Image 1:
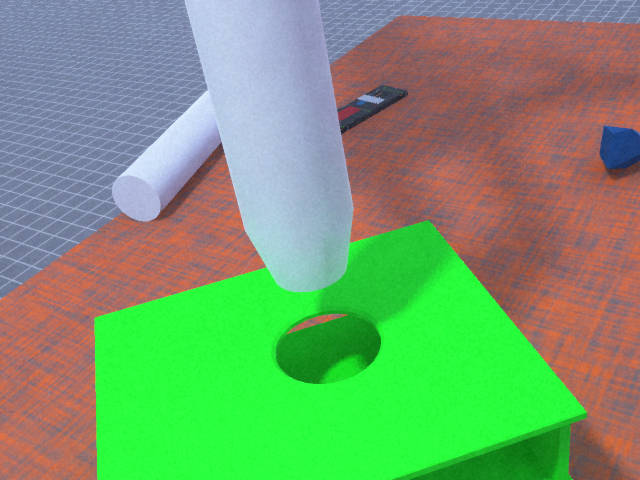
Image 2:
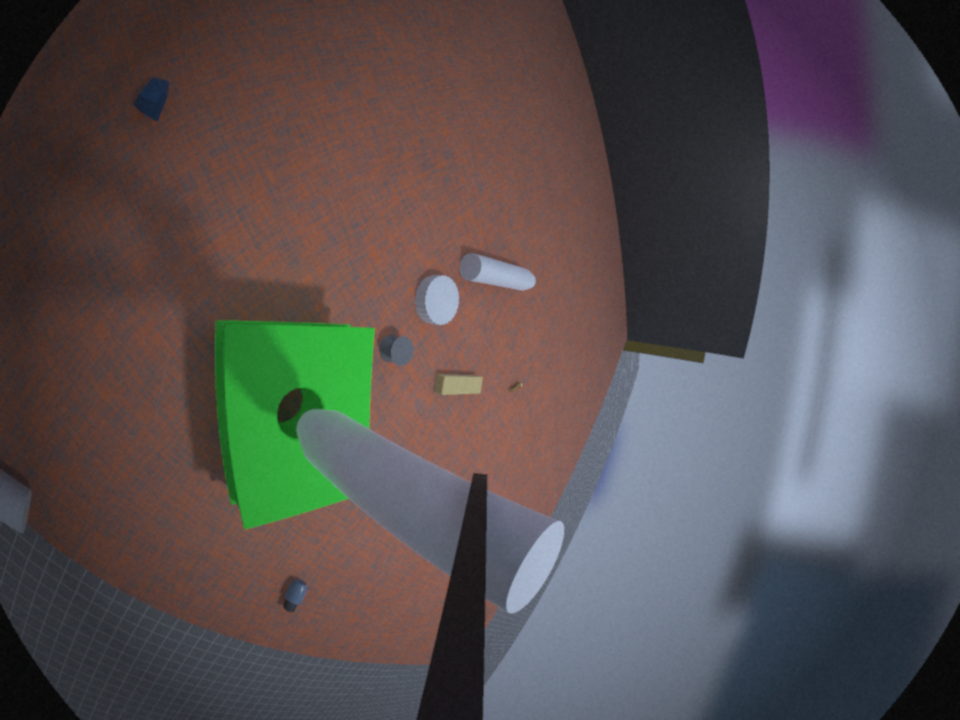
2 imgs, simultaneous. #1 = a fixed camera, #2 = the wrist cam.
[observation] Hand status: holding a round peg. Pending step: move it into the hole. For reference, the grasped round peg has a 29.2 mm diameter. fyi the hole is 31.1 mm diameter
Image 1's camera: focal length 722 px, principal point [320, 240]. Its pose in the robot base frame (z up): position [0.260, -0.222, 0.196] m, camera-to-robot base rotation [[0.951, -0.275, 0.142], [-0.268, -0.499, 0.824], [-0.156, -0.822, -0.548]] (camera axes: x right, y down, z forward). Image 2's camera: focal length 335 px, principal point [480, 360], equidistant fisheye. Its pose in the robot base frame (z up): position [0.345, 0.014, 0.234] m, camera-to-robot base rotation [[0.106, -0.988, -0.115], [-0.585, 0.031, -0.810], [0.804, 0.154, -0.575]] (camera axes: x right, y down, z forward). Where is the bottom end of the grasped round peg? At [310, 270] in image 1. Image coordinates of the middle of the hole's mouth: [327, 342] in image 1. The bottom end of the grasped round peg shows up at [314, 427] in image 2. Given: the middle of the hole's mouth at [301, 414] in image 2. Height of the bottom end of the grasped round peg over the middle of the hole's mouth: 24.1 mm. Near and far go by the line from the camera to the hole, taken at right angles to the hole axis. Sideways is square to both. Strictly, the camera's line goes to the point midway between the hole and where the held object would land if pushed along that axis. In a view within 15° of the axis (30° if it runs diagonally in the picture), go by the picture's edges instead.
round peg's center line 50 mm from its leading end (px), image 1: [273, 99]
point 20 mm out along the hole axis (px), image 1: [316, 288]
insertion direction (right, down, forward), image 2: [-0.80, -0.15, 0.57]
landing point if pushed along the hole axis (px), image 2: [296, 415]
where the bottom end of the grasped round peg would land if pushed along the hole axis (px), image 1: [323, 335]
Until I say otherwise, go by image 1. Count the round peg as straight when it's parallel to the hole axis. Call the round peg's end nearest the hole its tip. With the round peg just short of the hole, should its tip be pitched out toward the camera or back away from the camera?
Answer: Back away from the camera
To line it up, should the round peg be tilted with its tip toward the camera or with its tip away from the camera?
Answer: Tilt it 3° with its tip away from the camera.
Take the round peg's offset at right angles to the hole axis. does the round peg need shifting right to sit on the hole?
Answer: yes
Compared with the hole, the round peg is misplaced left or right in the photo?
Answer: Left
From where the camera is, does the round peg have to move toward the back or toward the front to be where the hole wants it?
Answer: front
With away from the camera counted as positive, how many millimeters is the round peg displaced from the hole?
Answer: 3 mm
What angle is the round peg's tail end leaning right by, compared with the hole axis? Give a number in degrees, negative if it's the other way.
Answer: -1
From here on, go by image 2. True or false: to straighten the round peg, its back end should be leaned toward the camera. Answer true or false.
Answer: false
